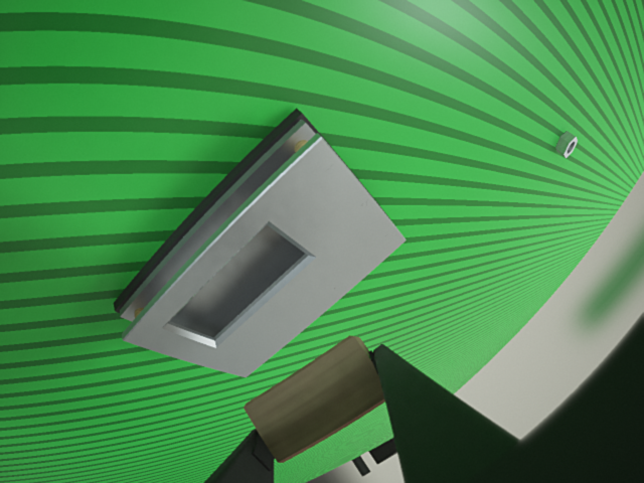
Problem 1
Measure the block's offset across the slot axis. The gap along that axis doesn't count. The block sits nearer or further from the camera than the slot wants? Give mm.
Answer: Further, 14.8 mm.
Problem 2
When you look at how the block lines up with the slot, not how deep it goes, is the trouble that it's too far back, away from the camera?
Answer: Yes
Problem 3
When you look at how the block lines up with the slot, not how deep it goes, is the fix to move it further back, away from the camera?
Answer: No
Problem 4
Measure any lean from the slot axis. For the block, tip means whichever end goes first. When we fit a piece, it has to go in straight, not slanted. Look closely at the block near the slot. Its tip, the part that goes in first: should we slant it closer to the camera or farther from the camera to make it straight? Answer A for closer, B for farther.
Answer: B
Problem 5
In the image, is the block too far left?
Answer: No
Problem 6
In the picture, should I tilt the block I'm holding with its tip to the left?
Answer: No
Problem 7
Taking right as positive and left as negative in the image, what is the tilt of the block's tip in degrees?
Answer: -7°
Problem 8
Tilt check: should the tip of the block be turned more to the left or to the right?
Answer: right
